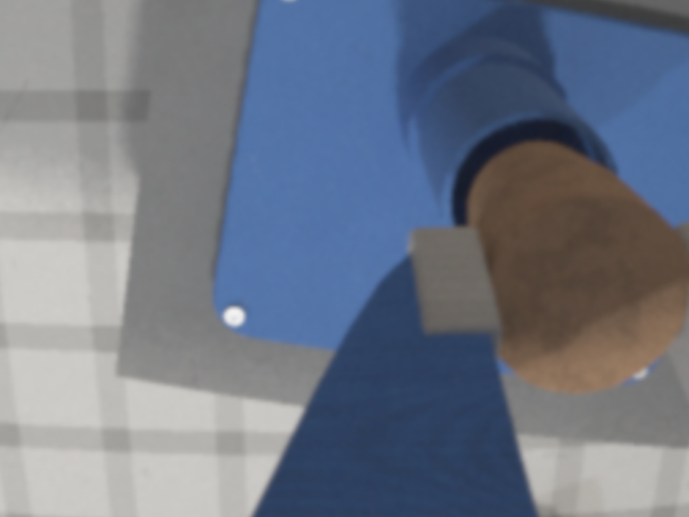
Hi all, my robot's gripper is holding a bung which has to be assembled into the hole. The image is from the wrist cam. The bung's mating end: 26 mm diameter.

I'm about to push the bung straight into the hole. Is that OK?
Yes. It's lined up and straight, so guide it straight in.
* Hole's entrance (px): (532, 199)
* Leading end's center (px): (534, 206)
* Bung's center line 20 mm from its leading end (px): (563, 253)
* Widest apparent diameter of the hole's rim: 166 px
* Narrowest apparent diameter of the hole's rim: 152 px
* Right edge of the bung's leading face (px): (598, 205)
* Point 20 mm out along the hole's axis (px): (561, 244)
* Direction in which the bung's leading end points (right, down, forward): [0.00, -0.23, 0.97]
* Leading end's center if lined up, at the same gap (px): (536, 205)
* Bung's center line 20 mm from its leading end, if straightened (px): (564, 253)
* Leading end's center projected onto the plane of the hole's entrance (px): (530, 200)
